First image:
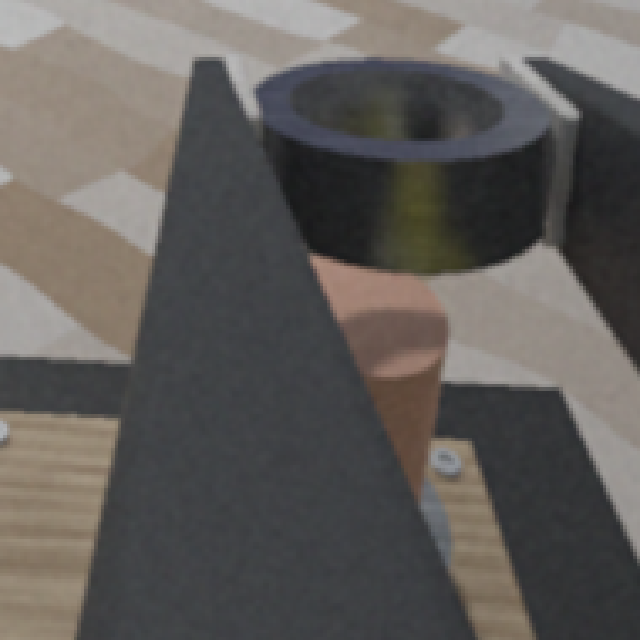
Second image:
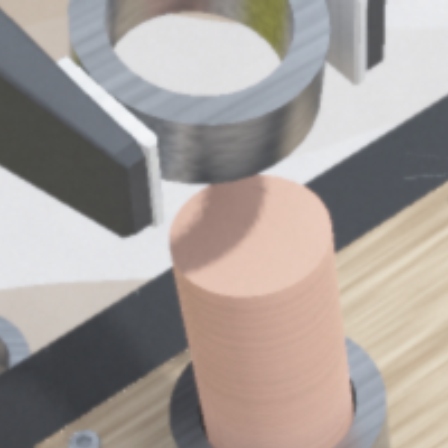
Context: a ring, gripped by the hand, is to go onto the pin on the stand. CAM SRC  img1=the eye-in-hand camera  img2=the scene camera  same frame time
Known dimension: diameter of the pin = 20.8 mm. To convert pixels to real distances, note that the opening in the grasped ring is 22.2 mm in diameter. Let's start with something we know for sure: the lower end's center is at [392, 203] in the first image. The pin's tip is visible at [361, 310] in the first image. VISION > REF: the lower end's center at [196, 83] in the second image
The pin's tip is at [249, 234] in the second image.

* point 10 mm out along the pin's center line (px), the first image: [369, 245]
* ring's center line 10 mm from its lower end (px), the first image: [393, 116]
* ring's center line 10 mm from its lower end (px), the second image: [199, 29]
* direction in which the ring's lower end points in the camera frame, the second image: [-0.13, 0.47, 0.87]
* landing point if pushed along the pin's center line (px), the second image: [217, 204]
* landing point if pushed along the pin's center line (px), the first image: [372, 353]

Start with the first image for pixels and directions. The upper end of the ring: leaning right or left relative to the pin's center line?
left

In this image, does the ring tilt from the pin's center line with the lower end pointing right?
yes

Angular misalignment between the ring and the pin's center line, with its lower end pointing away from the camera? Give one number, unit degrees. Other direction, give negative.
-10

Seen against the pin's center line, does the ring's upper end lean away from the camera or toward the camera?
away

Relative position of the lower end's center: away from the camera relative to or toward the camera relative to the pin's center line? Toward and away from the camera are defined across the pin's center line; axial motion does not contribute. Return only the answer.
toward

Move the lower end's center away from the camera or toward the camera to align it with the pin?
away
